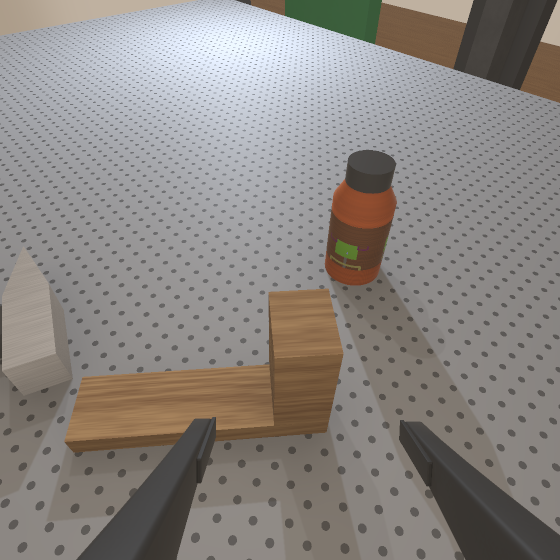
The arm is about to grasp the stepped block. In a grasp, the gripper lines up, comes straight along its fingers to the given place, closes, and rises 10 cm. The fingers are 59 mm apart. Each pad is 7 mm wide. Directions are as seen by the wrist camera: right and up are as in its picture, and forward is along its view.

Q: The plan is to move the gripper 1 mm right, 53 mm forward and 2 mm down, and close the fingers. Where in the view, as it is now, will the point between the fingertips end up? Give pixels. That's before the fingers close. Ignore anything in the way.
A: (300, 389)

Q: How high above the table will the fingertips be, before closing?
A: 41 mm

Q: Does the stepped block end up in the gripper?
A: Yes.

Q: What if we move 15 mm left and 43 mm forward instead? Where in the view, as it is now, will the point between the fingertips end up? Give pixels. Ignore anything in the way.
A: (265, 392)

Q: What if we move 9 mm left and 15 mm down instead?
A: (278, 474)
